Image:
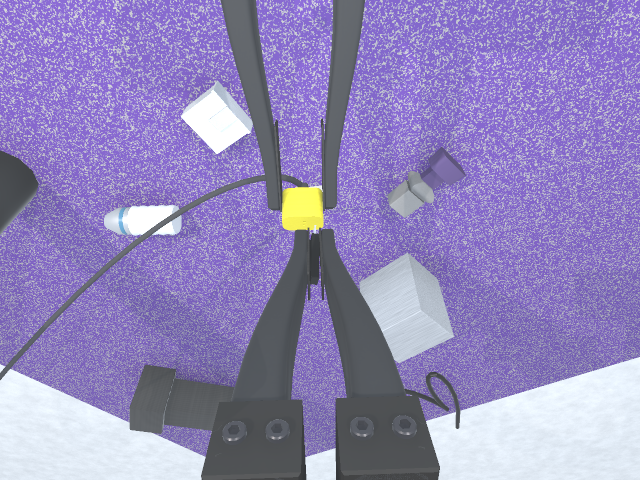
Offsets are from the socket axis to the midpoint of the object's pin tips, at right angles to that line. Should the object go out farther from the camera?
Yes

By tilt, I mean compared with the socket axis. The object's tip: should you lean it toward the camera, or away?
toward

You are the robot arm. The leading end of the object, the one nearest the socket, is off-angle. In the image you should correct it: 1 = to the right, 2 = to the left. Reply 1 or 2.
2

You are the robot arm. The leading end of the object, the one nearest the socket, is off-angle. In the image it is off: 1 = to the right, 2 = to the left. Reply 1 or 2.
1

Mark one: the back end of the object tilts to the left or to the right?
left

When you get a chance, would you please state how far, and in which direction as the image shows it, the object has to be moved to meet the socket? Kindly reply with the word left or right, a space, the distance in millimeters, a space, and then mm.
left 4.6 mm

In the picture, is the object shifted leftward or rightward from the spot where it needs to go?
It's shifted rightward.

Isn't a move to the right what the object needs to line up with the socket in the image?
No
